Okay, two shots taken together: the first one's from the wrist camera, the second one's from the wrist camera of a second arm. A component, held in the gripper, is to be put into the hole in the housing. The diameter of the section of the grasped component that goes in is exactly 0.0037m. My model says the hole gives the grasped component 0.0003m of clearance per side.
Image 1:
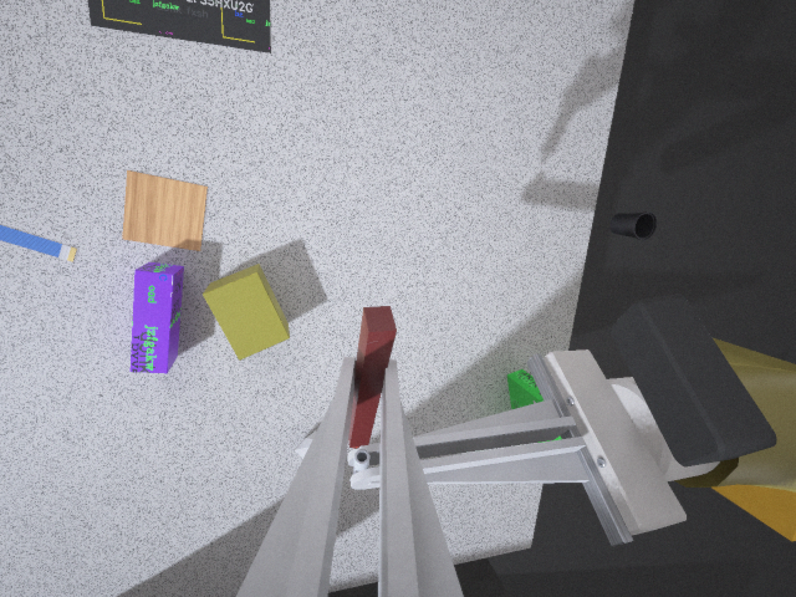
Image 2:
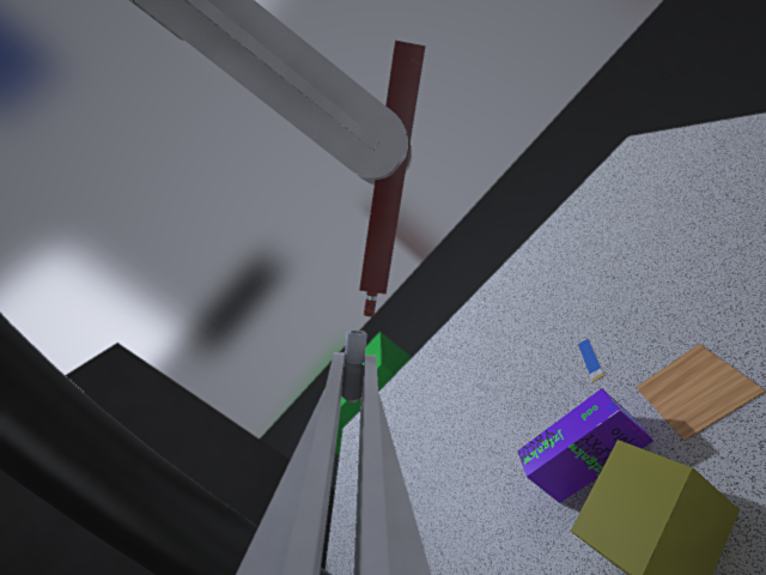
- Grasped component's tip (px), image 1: (355, 444)
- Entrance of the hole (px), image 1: (362, 456)
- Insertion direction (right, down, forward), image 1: [-0.09, 0.63, 0.77]
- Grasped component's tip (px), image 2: (368, 315)
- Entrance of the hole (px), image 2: (356, 332)
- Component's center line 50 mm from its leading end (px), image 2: (391, 162)
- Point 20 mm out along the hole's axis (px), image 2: (361, 272)
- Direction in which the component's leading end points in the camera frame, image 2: [-0.15, 0.97, 0.20]
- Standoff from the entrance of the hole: 6 mm
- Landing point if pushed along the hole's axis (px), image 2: (367, 331)
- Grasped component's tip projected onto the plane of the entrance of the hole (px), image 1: (355, 449)
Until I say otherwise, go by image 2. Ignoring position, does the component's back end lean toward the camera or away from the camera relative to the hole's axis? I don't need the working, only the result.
Toward
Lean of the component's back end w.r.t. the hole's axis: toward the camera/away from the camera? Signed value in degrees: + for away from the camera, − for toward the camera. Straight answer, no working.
-5
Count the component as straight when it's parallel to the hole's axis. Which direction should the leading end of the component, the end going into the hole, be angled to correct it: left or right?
right
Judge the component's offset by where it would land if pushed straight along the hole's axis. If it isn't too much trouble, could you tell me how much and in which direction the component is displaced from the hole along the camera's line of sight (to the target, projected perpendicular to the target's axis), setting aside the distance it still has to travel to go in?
2 mm away from the camera
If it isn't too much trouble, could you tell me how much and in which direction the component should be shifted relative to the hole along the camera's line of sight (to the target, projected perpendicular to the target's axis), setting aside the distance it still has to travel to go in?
2 mm toward the camera
